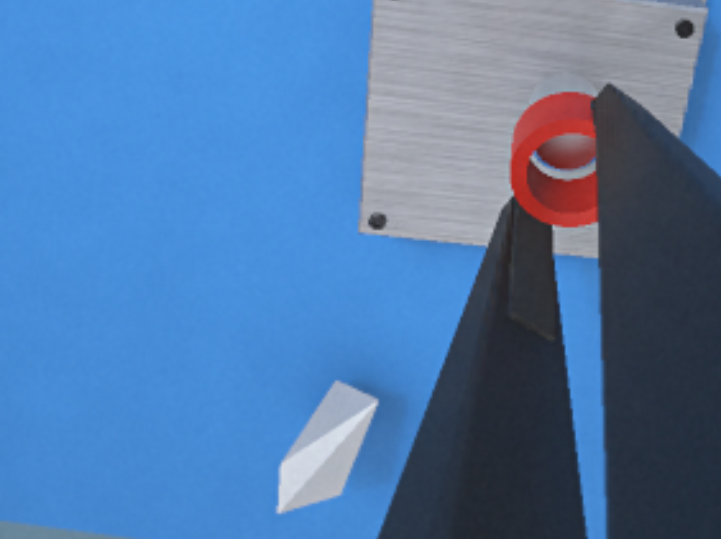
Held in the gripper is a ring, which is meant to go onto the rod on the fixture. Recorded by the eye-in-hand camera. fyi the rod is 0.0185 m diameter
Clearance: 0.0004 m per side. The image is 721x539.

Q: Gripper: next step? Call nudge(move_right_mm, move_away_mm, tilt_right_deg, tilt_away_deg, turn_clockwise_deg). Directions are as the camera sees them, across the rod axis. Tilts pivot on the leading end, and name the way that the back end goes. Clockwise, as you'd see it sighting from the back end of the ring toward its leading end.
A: nudge(-0.2, 0.2, 0, 0, 0)
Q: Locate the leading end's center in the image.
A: (568, 143)
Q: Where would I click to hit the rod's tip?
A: (567, 140)
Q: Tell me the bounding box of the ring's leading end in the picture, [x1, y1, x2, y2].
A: [512, 91, 624, 192]
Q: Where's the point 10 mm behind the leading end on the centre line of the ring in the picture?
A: (570, 165)
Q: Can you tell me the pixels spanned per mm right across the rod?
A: 4.3
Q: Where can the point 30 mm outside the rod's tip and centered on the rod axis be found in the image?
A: (573, 213)
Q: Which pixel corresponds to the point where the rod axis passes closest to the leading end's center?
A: (567, 144)
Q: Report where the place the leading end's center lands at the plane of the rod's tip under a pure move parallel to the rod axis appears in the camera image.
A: (568, 139)
